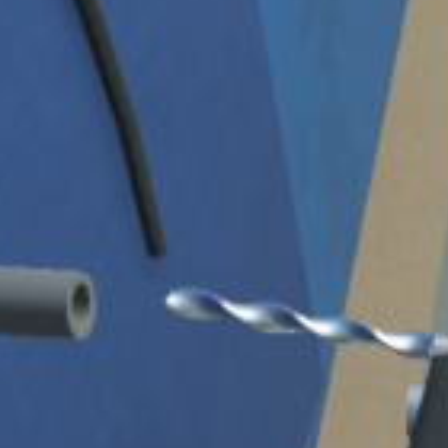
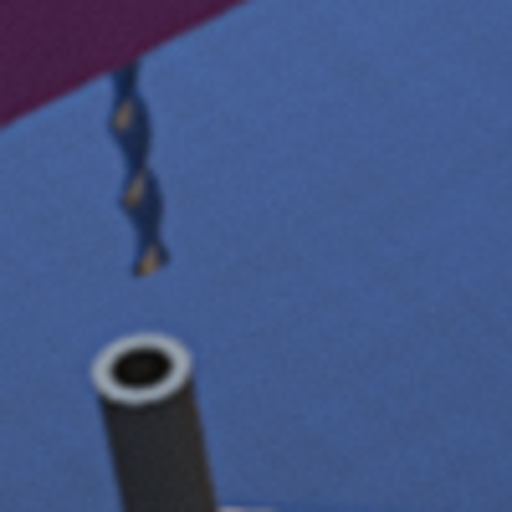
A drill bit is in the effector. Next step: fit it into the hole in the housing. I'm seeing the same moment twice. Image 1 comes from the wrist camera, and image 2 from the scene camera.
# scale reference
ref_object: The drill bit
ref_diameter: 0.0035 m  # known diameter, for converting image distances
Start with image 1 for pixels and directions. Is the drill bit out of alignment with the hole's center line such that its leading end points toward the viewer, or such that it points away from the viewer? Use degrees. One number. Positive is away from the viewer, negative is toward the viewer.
-4
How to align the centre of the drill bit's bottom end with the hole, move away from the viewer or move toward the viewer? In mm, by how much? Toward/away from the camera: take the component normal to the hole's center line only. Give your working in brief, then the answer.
Image 1: leading end at [171, 298], hole at [81, 305]
Image 2: leading end at [150, 265], hole at [141, 368]
Let g be the gap along the axis, d the offset away from image 1's camera, and s the offset downward in image 1
s ≈ -1.4 mm
In image 1 it looks 9.5 mm out along the axis: 0.92 g + 0.4 d = 9.5
In image 2 it looks 2.2 mm across the axis (right is positive): 0.97 d - 0.26 s = 2.2
Solving: g = 9.5 mm, d = 1.9 mm
Answer: 1.9 mm toward
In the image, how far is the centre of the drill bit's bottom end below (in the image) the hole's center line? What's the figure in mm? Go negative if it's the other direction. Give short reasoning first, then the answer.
Leading end at [171, 298], hole at [81, 305]
Gap along the axis ≈ 9.6 mm
Pushed straight in, it lands at [89, 293]
Its miss has a component of 12.9 px toward the top of the picture
Scale that way ≈ 8.92 px/mm
Offset = 12.9 / 8.92 = 1.4 mm
Answer: -1.4
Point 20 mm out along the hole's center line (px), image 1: [256, 317]
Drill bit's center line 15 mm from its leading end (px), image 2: [130, 137]
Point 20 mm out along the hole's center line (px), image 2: [103, 178]
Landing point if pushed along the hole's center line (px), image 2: [167, 355]
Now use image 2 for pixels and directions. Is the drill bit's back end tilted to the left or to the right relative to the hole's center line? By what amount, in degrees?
2° right
